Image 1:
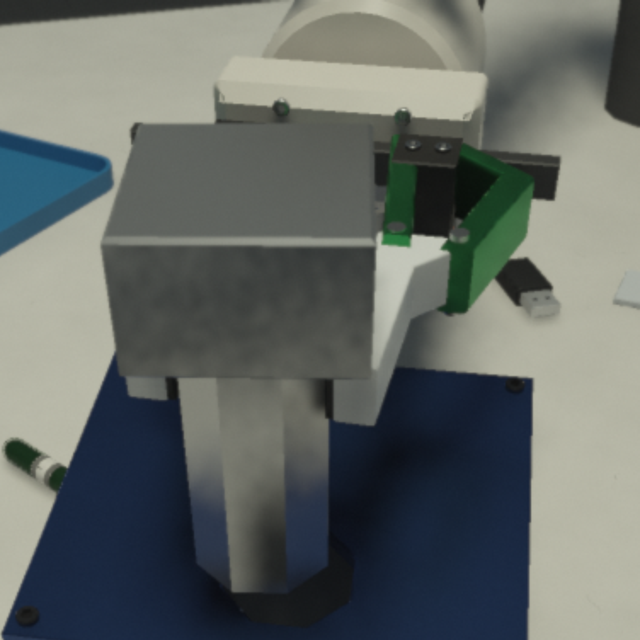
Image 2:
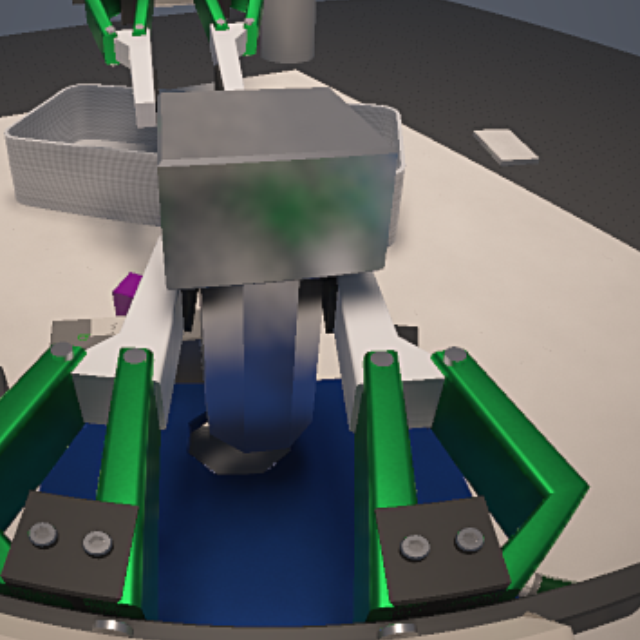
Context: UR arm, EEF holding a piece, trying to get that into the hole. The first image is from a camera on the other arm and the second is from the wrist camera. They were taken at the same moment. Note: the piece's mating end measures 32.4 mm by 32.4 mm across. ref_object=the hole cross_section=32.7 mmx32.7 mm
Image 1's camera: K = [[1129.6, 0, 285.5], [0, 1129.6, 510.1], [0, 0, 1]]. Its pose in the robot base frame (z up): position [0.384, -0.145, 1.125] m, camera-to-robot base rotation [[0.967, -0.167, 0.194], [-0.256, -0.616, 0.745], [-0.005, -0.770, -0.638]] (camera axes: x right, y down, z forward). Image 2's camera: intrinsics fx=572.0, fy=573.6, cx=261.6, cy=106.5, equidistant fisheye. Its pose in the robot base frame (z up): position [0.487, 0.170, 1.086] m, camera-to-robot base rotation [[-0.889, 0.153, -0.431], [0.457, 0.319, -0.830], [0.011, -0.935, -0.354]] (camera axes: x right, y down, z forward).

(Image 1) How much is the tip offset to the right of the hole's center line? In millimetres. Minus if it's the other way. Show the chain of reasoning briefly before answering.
Tip at (263, 545), hole at (289, 572)
Gap along the axis ≈ 10.3 mm
Pushed straight in, it lands at (265, 571)
Its miss has a component of 24.2 px to the left
Scale that way ≈ 3.87 px/mm
Offset = 24.2 / 3.87 = 6.3 mm
Answer: -6.3
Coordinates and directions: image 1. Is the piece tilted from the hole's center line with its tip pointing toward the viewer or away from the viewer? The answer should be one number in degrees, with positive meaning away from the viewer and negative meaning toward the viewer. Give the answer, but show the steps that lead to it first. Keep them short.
Tip at (263, 545)
50 mm back along its center line: (256, 385)
If it were straight, that would be at (254, 397)
The difference has a component of 12.8 px away from the viewer
At about 3.03 px/mm, that's 12.8 / 3.03 = 4.2 mm
Its rear end leans asin(4.2 / 50) = 5° that way, so its tip points toward the viewer
Answer: -5
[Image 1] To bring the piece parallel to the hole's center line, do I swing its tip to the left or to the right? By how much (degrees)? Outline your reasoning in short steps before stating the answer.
Tip at (263, 545)
50 mm back along its center line: (256, 385)
If it were straight, that would be at (254, 397)
The difference has a component of 2.8 px to the right
At about 4.53 px/mm, that's 2.8 / 4.53 = 0.6 mm
Its rear end leans asin(0.6 / 50) = 1° that way, so its tip points to the left
Answer: 1 deg right
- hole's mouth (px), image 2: (238, 436)
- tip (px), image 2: (257, 413)
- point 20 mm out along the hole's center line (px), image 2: (237, 392)
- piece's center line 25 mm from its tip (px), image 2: (258, 357)
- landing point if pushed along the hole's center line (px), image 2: (257, 434)
